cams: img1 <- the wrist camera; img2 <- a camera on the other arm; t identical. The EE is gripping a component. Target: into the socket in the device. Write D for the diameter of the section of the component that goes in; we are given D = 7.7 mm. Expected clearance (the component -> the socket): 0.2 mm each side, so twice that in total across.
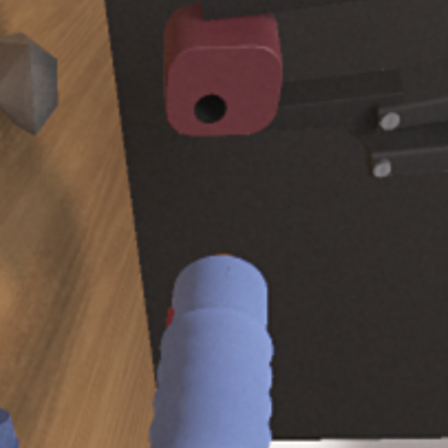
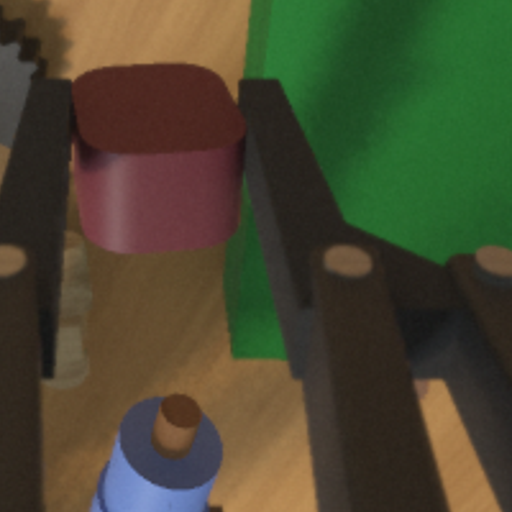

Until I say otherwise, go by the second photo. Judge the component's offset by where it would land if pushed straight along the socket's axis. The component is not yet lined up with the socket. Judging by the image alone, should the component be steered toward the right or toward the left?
Toward the left

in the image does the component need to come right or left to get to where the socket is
left

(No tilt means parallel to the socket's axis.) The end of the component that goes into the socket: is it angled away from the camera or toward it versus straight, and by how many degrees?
Toward the camera, 4.5°

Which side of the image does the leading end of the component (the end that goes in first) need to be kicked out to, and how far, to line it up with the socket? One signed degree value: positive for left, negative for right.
10.6°
